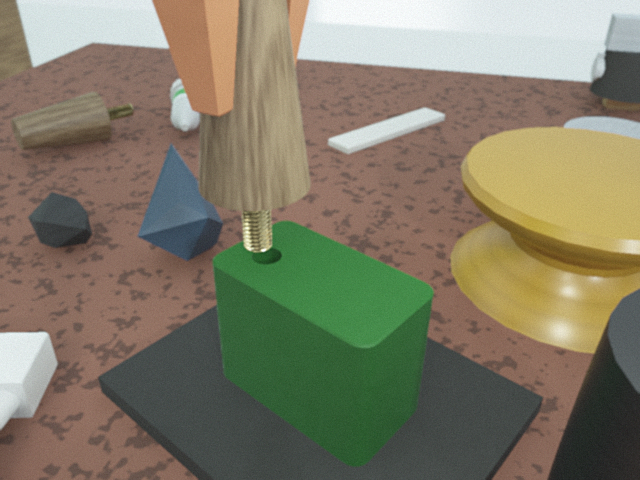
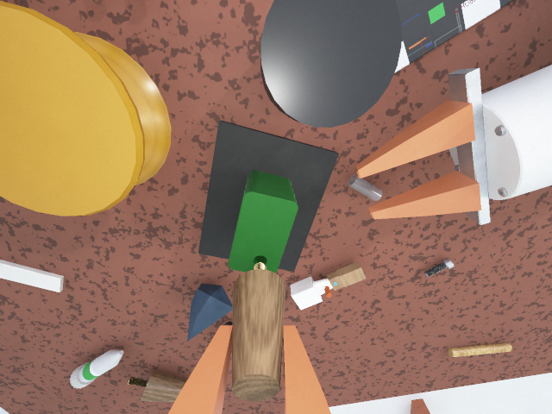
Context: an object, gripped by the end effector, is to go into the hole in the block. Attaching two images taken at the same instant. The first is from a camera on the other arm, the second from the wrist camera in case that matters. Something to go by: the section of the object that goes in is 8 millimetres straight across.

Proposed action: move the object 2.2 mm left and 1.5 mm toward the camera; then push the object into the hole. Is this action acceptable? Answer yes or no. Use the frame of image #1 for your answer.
No. That move goes the wrong way. Shift the object 2.2 mm right and 1.5 mm toward the camera. Then push it straight in.

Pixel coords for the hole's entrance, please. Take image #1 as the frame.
[266, 255]

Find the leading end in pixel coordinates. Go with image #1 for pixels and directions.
[258, 245]

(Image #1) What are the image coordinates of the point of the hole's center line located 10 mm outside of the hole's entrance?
[265, 225]

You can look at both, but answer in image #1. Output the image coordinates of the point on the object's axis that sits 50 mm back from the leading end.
[248, 67]

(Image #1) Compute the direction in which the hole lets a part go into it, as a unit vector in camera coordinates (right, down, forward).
[-0.01, 0.85, 0.53]

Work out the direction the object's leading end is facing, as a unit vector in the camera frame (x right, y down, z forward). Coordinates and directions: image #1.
[-0.01, 0.84, 0.53]

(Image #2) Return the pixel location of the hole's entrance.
[260, 261]

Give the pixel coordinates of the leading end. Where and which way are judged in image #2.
[260, 267]

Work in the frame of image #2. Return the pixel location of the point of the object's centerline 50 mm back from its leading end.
[257, 342]

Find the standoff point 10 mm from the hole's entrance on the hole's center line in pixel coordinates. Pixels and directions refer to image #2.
[259, 271]

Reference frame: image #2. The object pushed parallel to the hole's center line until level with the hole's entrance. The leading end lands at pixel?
[260, 264]

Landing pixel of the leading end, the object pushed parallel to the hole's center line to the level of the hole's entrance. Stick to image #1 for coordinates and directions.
[258, 253]
